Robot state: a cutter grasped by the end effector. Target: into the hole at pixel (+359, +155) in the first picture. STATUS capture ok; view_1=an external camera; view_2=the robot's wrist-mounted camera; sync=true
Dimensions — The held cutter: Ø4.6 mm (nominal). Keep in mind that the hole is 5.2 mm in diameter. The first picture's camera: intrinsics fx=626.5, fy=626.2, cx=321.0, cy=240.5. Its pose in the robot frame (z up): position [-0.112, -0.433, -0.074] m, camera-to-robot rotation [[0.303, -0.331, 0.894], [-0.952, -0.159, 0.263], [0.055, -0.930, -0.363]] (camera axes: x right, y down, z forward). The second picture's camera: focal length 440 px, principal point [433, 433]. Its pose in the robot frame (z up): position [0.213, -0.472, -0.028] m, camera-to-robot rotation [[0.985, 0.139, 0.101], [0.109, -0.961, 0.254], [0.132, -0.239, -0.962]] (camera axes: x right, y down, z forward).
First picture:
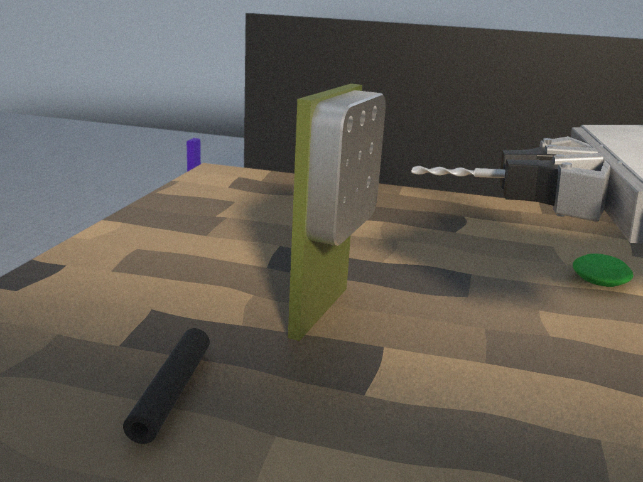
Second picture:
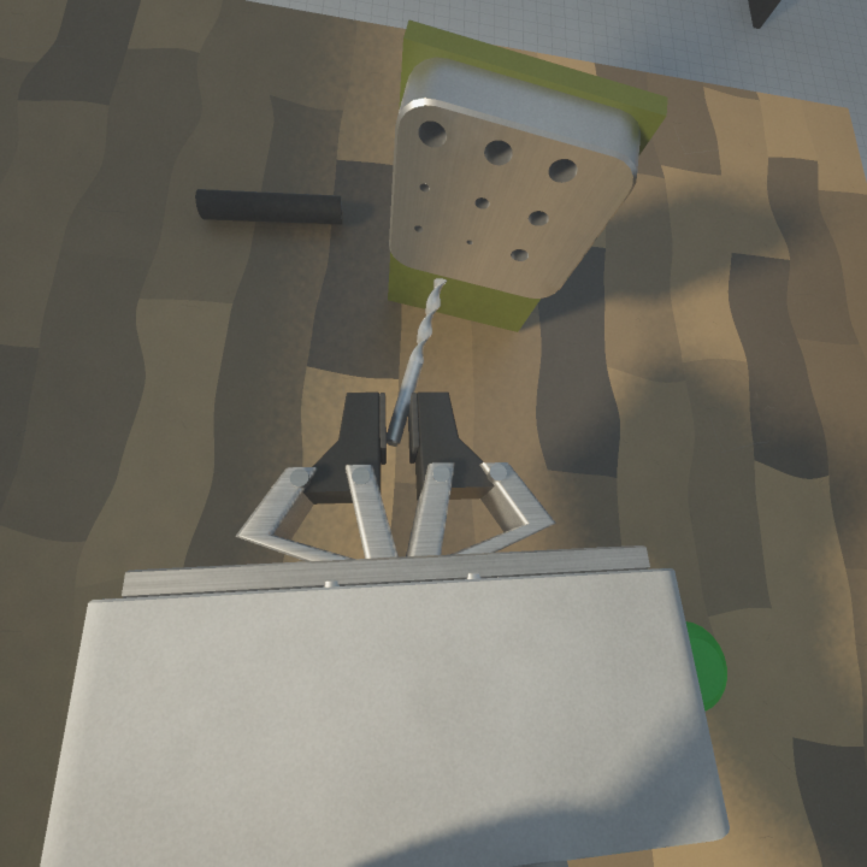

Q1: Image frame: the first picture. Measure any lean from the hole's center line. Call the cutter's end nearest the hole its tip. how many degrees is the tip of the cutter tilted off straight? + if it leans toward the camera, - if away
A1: -5.2°

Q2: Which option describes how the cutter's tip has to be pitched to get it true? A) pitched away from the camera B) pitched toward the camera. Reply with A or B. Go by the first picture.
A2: B

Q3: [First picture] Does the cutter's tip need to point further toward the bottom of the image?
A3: No

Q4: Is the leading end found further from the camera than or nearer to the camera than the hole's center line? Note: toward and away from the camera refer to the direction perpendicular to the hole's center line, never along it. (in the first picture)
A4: nearer

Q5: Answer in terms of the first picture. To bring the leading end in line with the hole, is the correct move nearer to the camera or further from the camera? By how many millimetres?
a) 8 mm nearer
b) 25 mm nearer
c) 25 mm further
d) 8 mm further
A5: d

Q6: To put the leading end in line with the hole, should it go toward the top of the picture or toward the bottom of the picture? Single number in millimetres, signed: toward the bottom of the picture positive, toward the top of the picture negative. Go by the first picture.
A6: -4
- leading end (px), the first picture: [412, 169]
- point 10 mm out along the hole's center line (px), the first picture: [376, 157]
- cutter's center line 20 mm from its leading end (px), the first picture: [448, 171]
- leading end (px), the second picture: [440, 280]
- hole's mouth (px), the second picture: [482, 203]
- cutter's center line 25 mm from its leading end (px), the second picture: [422, 340]
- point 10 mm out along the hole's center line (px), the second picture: [477, 226]
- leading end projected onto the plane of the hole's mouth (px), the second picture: [457, 200]
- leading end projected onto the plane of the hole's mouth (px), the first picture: [354, 161]

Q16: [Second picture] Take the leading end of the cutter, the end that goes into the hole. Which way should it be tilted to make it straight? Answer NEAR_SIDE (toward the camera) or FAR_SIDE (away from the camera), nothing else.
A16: NEAR_SIDE

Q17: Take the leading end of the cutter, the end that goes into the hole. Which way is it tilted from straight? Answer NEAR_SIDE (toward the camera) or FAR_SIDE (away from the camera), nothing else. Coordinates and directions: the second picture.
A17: FAR_SIDE
